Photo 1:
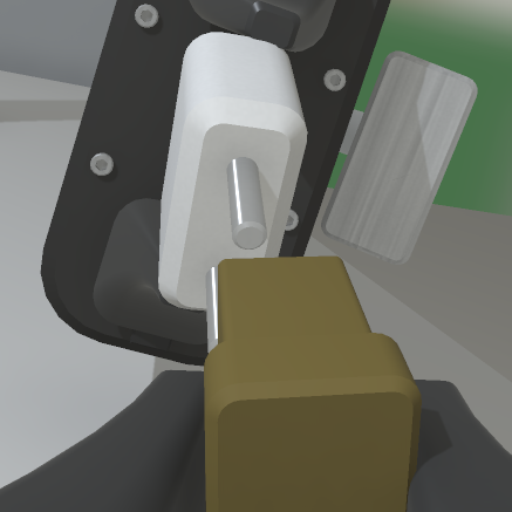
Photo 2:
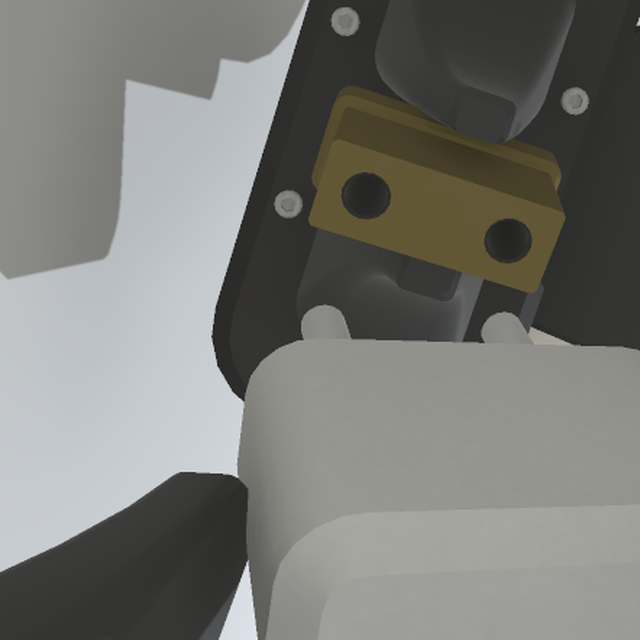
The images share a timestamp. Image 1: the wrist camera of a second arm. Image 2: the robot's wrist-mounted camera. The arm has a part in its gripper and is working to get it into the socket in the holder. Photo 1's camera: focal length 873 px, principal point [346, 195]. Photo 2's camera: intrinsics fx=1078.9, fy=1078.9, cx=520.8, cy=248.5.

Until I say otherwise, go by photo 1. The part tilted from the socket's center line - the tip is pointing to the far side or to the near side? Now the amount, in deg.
13.9 degrees to the far side

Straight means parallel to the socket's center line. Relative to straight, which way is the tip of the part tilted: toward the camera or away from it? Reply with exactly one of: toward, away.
away

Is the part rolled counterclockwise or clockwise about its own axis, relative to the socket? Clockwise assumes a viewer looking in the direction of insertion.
Counterclockwise

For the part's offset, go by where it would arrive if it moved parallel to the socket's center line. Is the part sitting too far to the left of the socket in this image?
Yes

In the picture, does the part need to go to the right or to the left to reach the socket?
It needs to go to the right.

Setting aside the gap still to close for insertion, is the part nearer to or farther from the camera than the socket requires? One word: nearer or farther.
farther

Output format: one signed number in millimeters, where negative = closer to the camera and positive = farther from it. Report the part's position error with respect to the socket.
1

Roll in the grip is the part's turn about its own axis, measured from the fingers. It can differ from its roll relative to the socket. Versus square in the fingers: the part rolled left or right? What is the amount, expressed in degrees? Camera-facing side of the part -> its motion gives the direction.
10.1 degrees left

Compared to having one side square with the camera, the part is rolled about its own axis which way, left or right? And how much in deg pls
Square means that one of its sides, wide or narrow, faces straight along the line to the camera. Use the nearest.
13.5 degrees right
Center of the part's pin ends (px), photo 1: [236, 297]
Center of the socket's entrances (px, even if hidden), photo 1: [278, 400]
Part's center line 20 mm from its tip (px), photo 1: [229, 211]
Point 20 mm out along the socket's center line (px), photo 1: [263, 310]
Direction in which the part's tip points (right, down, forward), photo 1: [0.16, 0.54, -0.83]
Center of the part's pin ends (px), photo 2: [413, 325]
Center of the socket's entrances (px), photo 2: [438, 218]
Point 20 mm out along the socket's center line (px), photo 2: [438, 277]
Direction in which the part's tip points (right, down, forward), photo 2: [-0.30, -0.41, 0.86]
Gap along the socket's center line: 28 mm
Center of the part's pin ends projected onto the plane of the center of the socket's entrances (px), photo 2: [417, 234]
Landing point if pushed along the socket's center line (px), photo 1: [249, 417]
